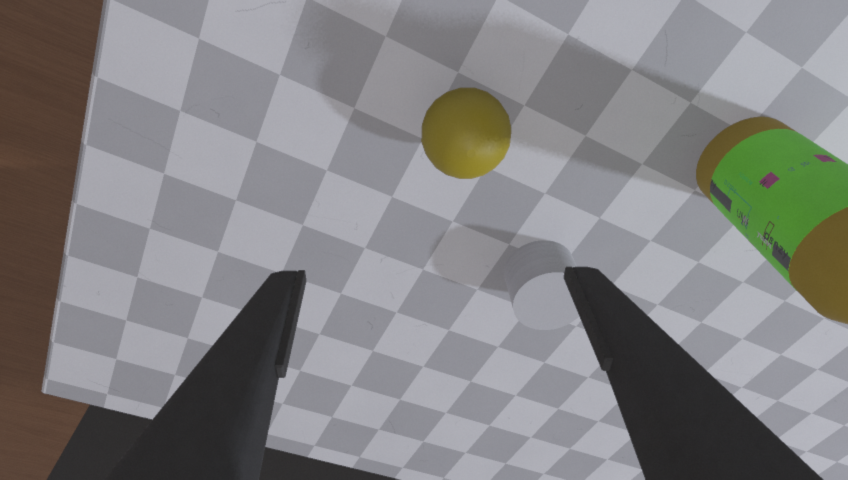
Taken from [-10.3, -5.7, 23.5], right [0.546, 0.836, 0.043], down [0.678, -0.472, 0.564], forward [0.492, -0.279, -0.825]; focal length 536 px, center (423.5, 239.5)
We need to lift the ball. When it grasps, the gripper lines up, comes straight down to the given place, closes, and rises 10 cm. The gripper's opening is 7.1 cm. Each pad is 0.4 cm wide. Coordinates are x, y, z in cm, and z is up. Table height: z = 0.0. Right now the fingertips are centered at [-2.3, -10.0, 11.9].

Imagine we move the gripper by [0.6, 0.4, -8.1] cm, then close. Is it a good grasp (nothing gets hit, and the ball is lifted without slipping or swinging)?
No

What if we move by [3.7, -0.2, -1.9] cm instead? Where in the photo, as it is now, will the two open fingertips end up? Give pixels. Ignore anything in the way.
[381, 313] and [589, 309]

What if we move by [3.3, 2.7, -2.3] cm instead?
[448, 258] and [663, 256]

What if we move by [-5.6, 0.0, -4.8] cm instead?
[204, 52] and [445, 53]
